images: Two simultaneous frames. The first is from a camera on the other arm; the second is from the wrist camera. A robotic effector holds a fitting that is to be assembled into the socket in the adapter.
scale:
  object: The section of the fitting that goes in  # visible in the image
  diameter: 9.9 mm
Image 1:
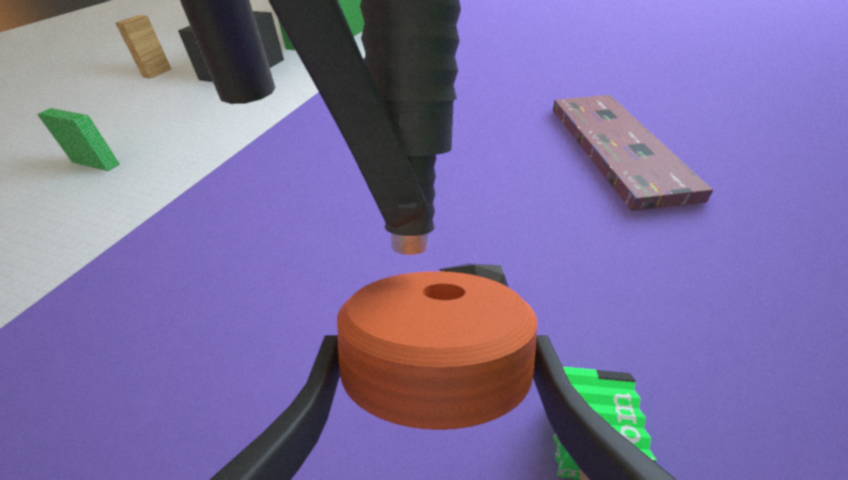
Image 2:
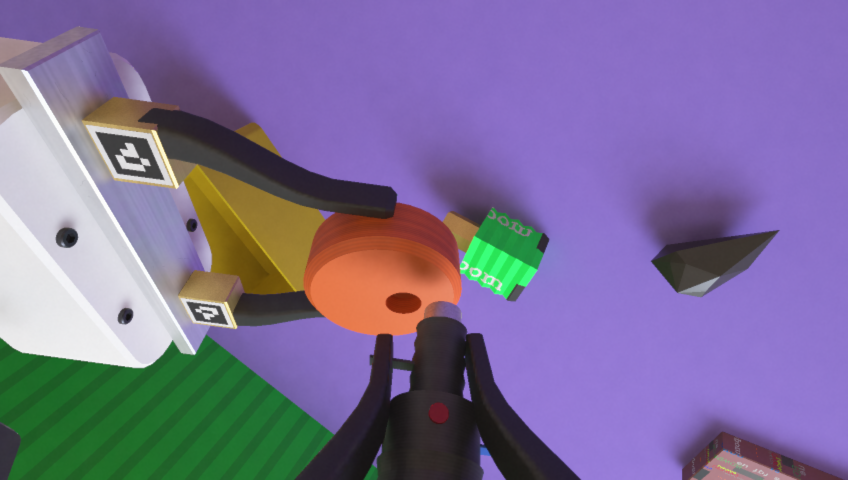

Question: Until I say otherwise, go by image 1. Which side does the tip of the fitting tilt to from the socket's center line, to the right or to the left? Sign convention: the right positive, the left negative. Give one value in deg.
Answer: -1
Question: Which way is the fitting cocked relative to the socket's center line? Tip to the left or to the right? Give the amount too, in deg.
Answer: Left, 1°
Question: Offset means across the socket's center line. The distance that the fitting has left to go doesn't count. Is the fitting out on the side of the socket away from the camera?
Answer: Yes
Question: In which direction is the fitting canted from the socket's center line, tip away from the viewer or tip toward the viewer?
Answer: Away
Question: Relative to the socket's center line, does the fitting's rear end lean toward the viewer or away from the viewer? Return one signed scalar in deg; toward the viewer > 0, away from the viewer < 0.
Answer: 6
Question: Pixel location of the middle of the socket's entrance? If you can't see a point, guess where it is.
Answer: [443, 291]
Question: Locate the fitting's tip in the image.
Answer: [409, 247]
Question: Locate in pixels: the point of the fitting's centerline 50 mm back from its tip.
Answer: [410, 37]
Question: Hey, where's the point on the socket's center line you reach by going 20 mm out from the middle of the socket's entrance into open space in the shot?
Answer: [445, 211]
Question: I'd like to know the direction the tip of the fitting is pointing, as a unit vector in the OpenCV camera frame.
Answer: [-0.02, 0.93, 0.38]
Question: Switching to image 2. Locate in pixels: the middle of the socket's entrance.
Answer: [403, 303]
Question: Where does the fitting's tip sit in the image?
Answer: [443, 311]
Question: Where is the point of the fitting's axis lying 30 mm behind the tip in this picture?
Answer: [433, 428]
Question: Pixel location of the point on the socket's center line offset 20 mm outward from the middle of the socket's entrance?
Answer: [401, 367]
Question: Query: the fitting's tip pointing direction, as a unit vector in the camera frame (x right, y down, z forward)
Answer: [0.11, -0.72, 0.69]
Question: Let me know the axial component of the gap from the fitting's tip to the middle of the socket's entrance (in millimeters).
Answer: 8 mm
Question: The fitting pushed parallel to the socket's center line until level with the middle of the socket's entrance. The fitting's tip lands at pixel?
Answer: [442, 286]
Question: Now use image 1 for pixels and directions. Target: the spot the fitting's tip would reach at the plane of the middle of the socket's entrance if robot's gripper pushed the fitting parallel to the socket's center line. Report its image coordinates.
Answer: [409, 276]
